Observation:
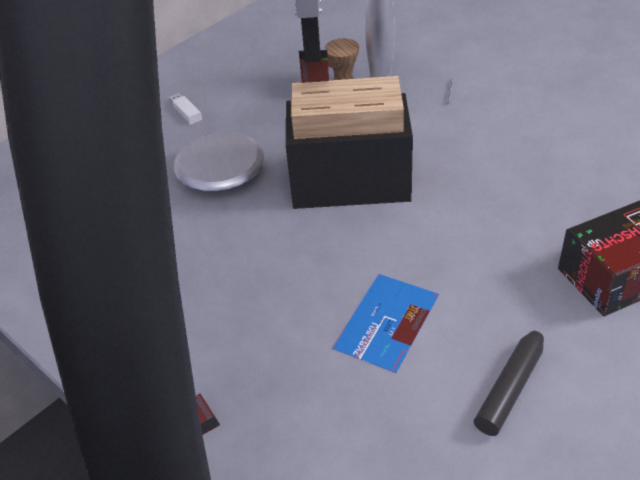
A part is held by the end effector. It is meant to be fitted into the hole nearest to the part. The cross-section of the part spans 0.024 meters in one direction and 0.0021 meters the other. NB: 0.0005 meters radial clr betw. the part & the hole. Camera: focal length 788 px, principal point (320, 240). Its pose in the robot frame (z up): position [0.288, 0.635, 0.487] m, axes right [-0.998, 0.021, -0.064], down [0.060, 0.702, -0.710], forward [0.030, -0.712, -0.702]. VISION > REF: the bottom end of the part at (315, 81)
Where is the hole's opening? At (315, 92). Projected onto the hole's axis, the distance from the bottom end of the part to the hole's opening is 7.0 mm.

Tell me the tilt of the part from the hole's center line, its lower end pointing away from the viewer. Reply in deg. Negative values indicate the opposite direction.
3
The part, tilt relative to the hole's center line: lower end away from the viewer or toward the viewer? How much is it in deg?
away, 3 degrees
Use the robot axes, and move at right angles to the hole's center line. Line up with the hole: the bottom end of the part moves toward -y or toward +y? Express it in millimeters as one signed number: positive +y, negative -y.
6.6
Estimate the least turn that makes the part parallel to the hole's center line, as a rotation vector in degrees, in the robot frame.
[3, 0, 0]
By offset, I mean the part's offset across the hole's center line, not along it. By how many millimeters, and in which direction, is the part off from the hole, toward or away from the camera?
6.5 mm away from the camera
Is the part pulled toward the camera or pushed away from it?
pushed
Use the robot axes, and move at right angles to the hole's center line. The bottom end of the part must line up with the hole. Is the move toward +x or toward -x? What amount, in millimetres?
+x, 0.7 mm
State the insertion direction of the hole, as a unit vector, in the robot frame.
[0.00, 0.00, -1.00]
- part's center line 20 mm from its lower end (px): (313, 62)
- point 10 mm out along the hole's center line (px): (314, 82)
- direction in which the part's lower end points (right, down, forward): [0.06, 0.67, 0.74]
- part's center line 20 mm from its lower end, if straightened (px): (313, 61)
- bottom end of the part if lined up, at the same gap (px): (314, 85)
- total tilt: 3 degrees
